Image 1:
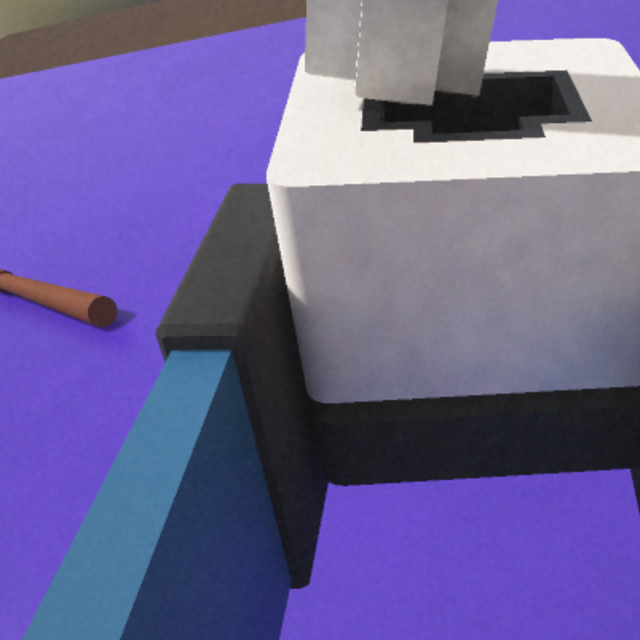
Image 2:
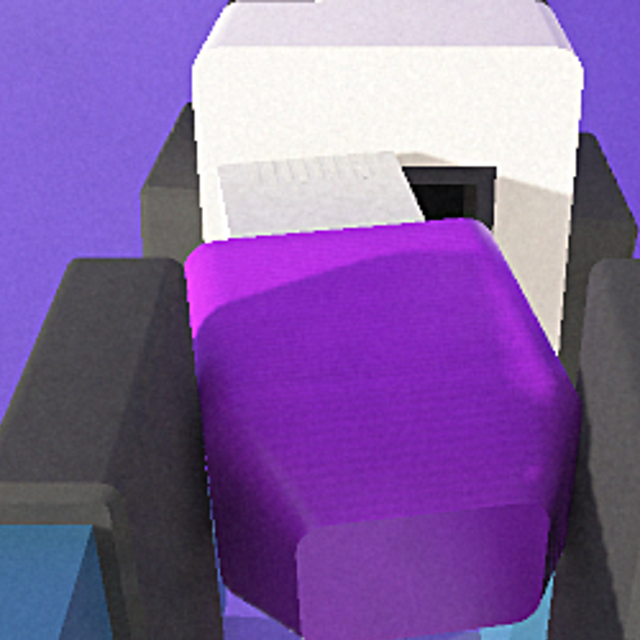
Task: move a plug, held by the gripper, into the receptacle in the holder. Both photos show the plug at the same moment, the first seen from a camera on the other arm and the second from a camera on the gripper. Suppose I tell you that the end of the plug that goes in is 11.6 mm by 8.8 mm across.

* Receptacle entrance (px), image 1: (471, 98)
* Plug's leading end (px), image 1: (392, 65)
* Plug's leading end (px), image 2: (306, 204)
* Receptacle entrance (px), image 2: (385, 238)
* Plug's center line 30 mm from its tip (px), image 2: (388, 465)
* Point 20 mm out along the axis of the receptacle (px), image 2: (384, 359)
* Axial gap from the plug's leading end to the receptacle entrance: 1.5 mm
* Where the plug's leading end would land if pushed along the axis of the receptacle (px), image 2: (308, 197)
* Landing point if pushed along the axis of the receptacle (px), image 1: (394, 87)
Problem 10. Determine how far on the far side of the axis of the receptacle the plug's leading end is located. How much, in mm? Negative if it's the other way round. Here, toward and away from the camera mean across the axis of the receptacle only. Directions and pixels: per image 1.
2.7
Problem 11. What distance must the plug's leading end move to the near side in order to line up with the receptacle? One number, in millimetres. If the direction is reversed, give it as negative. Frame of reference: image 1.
2.7
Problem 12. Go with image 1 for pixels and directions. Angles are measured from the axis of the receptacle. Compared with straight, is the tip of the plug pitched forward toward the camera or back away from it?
The tip is pitched back away from the camera.
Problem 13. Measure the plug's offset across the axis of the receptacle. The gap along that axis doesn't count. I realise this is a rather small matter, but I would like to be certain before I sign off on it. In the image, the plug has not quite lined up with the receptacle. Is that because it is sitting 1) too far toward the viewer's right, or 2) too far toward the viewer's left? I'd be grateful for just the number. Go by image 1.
2
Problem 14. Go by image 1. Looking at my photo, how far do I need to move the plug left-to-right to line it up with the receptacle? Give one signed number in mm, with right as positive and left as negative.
+5.3 mm
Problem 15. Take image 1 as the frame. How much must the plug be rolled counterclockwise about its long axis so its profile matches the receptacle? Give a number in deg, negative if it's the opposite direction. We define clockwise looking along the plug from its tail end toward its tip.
-1
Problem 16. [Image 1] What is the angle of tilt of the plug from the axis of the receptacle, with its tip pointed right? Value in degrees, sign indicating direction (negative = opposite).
-11
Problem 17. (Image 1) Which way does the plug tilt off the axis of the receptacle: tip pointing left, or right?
Left
